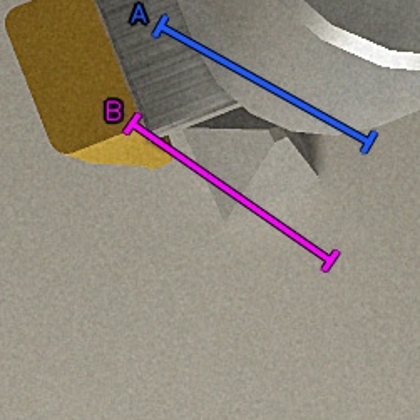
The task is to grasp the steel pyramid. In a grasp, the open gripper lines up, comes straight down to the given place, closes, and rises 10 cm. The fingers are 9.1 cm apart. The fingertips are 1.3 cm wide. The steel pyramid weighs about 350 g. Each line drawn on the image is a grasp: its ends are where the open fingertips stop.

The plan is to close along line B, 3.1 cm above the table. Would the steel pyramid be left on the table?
Yes
